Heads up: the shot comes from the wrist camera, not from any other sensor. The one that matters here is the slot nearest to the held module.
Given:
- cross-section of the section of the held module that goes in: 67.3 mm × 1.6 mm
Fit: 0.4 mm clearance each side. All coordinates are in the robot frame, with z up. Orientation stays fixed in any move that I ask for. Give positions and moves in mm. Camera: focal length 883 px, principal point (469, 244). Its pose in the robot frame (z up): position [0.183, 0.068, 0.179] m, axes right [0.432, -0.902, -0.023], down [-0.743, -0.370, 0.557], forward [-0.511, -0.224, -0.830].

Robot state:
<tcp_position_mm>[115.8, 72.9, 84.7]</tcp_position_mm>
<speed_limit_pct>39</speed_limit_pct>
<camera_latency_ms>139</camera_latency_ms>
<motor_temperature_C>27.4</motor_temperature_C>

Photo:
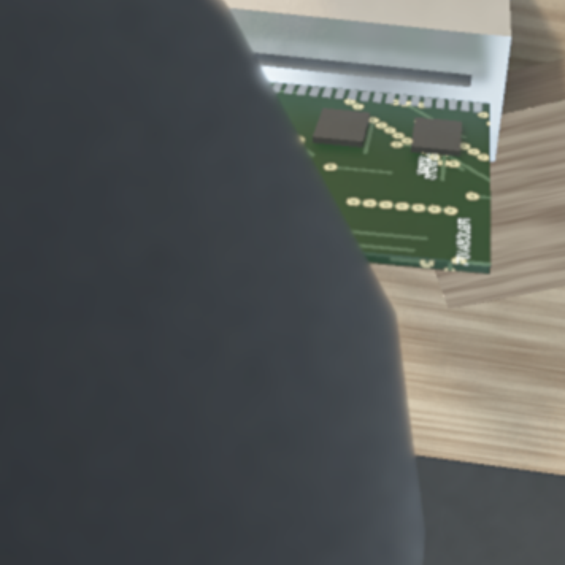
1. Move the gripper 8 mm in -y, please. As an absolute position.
[115.8, 64.9, 84.7]
